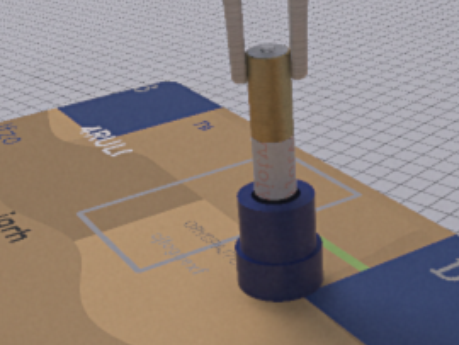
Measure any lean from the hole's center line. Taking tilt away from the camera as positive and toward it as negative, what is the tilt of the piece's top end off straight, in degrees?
-2.7°
